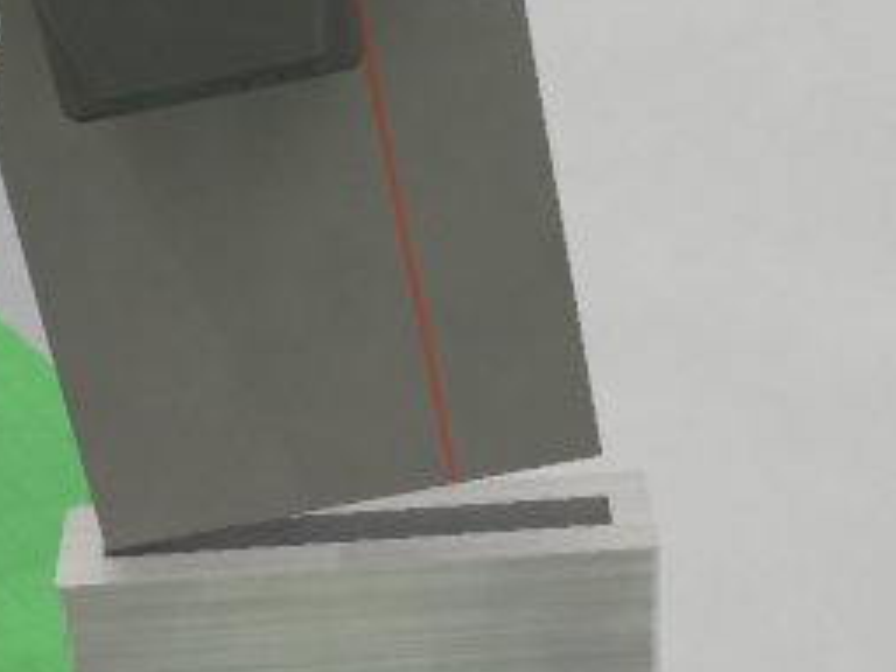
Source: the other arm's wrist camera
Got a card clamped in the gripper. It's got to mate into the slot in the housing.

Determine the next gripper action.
Tilt the card's tail end 7 deg to the right and 8 deg nearer to the camera, pivoting on its leading end. Then slide it straight in.
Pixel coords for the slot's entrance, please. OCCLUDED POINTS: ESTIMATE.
(359, 526)
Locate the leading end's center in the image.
(355, 495)
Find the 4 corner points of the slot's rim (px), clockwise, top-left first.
(106, 527), (607, 495), (613, 524), (102, 558)
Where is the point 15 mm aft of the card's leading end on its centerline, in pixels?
(289, 202)
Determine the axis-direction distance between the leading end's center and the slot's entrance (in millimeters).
1.8 mm
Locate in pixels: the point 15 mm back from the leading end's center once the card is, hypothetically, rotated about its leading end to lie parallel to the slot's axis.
(333, 214)
